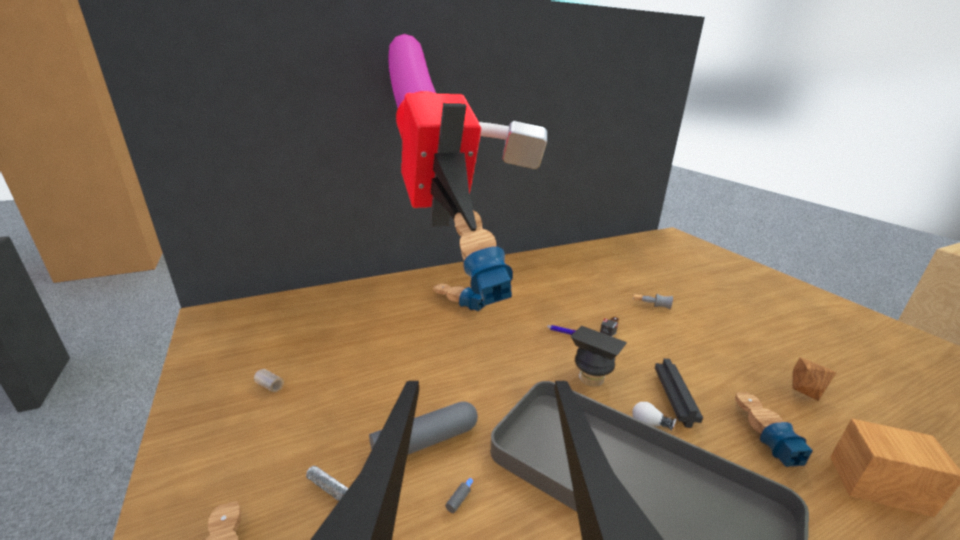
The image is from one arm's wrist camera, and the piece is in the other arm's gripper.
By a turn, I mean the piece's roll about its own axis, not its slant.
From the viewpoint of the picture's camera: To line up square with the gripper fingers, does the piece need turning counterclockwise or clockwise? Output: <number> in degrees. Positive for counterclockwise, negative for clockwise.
-16
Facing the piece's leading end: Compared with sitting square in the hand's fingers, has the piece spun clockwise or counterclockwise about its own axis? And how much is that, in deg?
Counterclockwise, 16°
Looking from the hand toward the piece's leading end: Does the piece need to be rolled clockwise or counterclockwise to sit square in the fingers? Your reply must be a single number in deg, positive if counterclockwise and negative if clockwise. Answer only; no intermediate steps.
16
